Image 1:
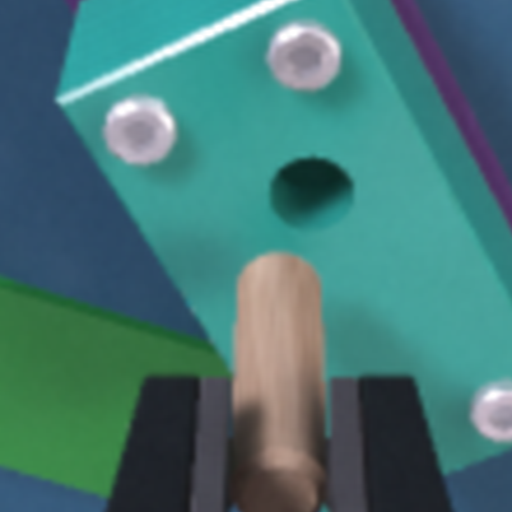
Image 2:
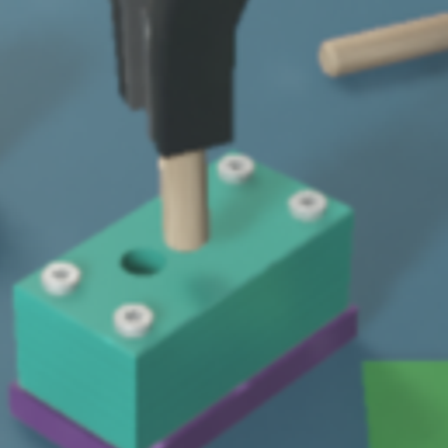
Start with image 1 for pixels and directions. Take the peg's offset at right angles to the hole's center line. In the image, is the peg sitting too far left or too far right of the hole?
Left

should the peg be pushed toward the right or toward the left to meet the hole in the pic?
toward the right

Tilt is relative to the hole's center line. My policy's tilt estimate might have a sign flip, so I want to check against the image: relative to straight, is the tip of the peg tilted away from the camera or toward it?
The tip is tilted away from the camera.

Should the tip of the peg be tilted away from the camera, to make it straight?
No

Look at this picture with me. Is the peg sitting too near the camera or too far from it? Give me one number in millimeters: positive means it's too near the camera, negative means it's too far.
-6.6 mm

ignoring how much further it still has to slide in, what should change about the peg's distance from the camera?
make it closer
